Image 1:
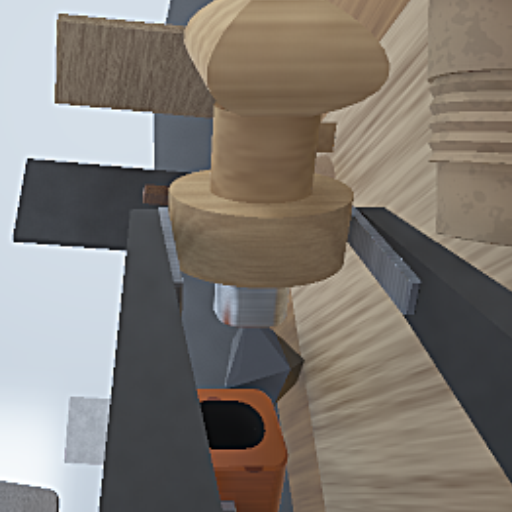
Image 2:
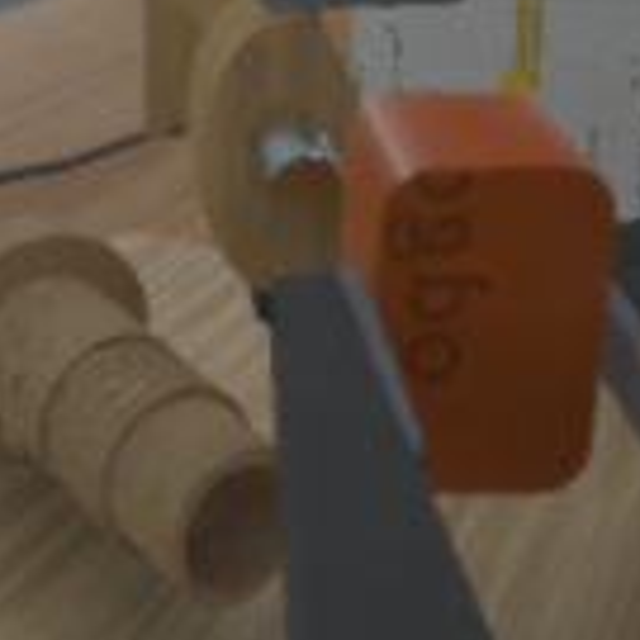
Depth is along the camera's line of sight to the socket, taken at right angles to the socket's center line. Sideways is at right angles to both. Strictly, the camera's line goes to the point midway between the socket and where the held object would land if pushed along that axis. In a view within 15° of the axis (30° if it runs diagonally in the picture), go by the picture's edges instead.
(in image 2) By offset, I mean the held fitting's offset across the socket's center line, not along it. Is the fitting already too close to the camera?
No

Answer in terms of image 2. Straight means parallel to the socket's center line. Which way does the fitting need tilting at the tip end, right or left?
Left

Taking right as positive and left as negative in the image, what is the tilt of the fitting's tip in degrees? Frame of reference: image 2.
3°

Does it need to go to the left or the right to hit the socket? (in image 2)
right
